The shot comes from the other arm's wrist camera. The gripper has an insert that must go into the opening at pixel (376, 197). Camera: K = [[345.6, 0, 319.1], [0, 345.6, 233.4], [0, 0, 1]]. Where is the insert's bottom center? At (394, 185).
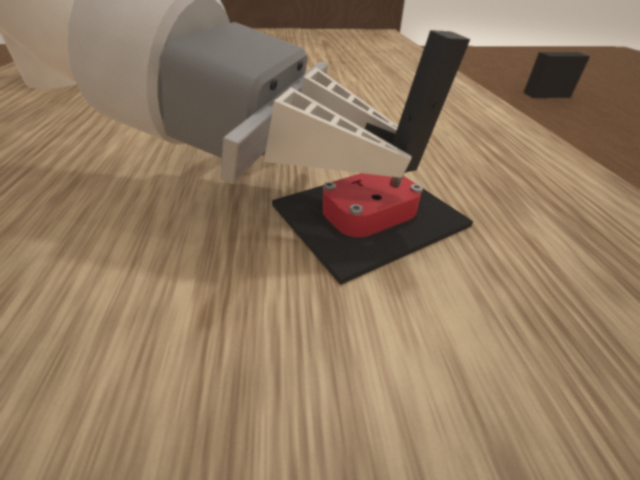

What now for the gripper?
Swing the insert's upper end 9° to the left, pivoting on its bottom. Shift the insert 8.0 mm to the left. Then push it straight in.
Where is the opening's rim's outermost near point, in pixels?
(376, 200)
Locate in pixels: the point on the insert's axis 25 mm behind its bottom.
(410, 141)
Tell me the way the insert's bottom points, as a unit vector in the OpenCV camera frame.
[-0.17, 0.73, 0.66]
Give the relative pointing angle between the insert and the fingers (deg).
85
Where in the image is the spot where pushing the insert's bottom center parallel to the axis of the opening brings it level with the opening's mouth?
(391, 199)
